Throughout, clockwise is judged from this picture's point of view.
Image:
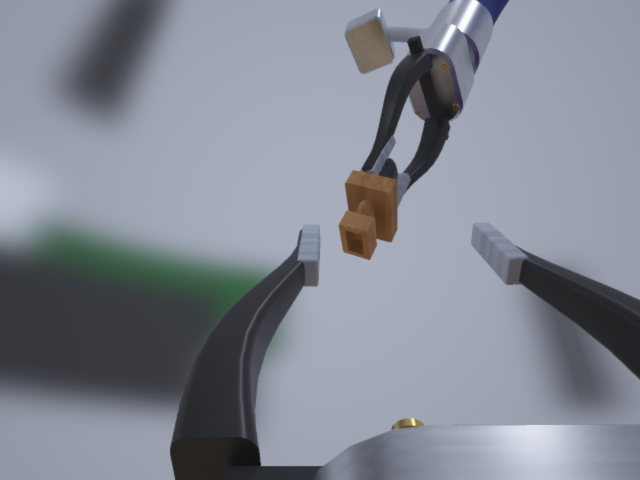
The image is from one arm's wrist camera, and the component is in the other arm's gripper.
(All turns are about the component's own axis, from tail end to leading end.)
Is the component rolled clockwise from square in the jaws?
Yes
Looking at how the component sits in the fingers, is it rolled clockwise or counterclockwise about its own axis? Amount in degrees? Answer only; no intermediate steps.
19° clockwise
